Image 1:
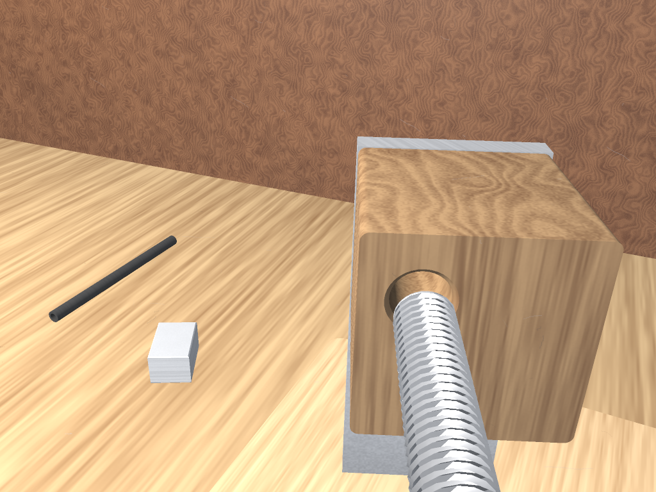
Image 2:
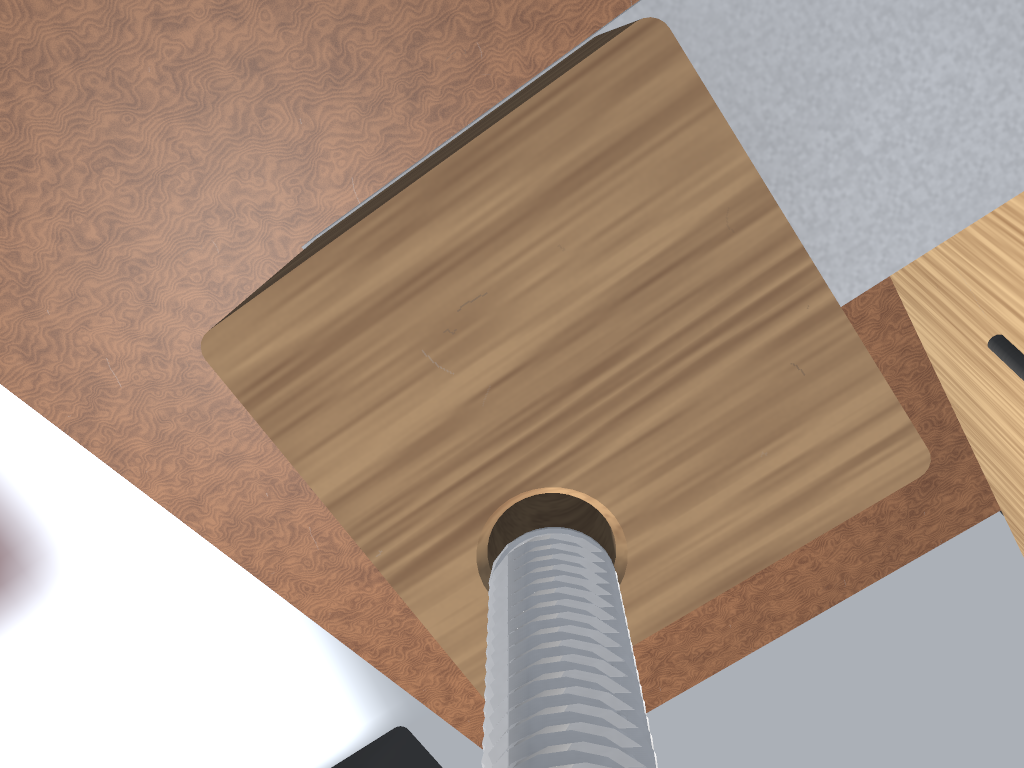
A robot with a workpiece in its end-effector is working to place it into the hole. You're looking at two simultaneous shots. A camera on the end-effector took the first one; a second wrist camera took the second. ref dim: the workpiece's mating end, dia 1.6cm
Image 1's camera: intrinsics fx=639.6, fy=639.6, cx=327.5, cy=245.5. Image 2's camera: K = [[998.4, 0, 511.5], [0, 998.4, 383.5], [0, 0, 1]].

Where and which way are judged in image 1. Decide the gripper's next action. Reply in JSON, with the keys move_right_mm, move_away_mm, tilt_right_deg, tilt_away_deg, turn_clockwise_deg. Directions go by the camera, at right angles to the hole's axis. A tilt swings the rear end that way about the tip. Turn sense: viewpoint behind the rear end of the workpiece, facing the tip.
{"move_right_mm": 0.0, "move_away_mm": 0.0, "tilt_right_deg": 0, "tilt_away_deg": -1, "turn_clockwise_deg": 0}

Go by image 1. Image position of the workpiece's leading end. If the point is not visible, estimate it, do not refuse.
[423, 315]

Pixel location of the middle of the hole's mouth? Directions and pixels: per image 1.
[421, 301]

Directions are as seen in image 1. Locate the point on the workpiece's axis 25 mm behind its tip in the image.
[435, 381]

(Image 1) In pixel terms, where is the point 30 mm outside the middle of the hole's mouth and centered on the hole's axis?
[434, 374]

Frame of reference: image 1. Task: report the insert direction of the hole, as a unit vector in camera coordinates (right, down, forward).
[0.04, -0.46, 0.89]

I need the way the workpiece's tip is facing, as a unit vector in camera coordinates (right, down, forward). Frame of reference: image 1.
[0.03, -0.47, 0.88]

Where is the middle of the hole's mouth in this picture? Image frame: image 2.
[552, 556]

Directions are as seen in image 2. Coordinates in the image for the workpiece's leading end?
[553, 582]

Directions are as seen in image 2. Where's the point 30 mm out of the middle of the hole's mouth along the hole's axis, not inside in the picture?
[560, 697]

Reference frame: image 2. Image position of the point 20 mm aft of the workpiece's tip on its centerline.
[561, 676]

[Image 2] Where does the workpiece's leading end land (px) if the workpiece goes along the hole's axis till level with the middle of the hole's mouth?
[552, 557]

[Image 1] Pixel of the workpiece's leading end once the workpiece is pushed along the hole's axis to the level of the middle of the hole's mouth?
[421, 301]
